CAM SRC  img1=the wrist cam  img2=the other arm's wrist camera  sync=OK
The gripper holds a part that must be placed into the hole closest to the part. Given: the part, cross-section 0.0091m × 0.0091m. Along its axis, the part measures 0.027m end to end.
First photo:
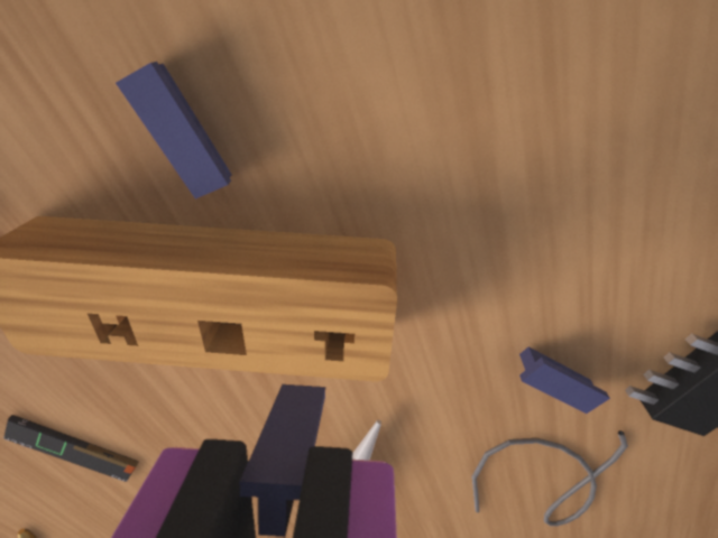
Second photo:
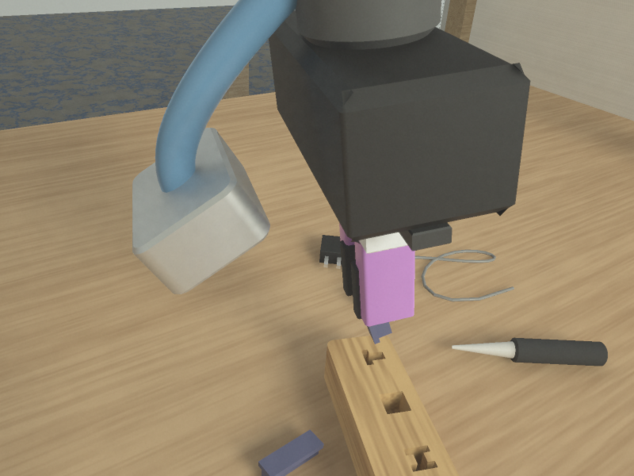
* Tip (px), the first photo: [303, 404]
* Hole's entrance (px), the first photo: [334, 346]
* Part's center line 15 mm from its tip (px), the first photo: [288, 454]
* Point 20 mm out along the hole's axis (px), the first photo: [322, 416]
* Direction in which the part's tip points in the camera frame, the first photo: [0.03, -0.23, 0.97]
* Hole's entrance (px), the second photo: [374, 356]
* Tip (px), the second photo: [381, 333]
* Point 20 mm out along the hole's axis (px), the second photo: [379, 323]
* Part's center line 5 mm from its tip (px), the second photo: [378, 325]
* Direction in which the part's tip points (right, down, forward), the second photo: [0.28, 0.78, 0.56]
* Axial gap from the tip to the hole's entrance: 18 mm
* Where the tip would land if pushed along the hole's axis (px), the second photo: [376, 363]
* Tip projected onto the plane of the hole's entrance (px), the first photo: [316, 344]
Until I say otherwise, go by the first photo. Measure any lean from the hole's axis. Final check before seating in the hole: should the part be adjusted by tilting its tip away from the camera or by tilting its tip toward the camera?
It should be adjusted by tilting its tip 20° toward the camera.
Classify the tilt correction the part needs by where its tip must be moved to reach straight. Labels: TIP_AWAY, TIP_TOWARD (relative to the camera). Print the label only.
TIP_TOWARD
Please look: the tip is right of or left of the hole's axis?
Left
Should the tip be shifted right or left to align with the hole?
Right
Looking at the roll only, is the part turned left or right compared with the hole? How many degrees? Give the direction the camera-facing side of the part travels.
0°
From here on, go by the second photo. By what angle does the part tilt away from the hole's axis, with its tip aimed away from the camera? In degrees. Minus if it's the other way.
+8
